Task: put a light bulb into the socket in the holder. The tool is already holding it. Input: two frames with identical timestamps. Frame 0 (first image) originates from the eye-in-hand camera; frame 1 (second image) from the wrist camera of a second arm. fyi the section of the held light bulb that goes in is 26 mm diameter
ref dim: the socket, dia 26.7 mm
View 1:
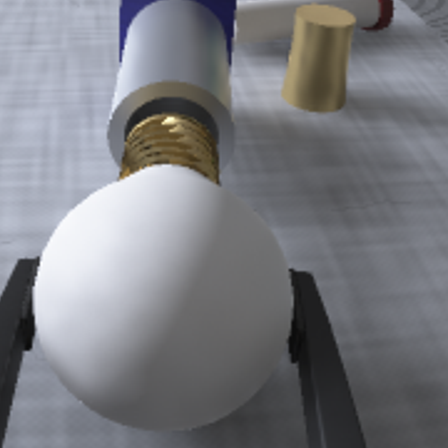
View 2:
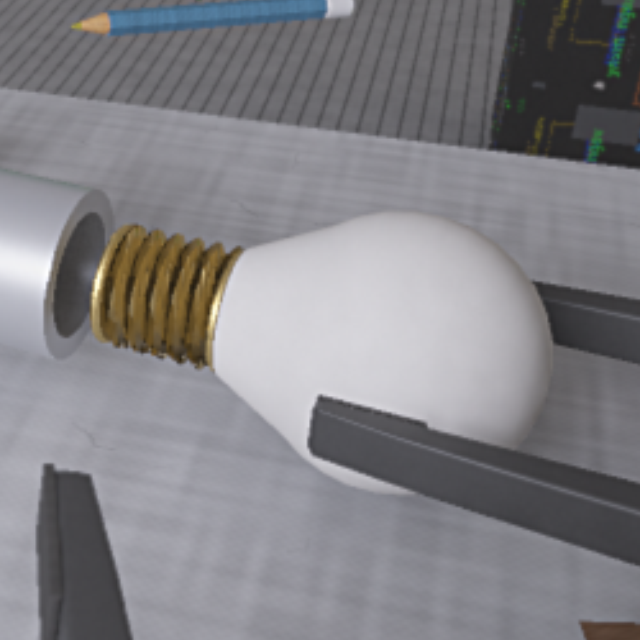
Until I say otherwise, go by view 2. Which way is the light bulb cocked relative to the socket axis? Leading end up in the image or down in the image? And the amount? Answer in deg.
0°
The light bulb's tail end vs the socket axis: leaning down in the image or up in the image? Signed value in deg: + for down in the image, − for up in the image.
0
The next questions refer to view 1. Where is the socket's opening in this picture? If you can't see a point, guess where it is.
(171, 138)
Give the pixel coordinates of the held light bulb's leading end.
(170, 152)
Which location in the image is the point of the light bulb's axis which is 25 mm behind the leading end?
(168, 207)
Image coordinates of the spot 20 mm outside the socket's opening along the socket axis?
(169, 179)
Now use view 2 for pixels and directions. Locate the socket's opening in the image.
(80, 275)
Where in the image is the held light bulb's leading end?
(113, 282)
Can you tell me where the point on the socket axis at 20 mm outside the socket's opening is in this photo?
(171, 297)
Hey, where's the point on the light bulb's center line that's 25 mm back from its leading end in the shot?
(231, 311)
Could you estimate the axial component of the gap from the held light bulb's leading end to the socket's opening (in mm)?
7.3
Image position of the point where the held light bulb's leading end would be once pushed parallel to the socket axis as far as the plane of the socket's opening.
(80, 274)
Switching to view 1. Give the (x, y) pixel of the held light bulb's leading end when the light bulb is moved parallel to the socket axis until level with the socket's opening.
(171, 138)
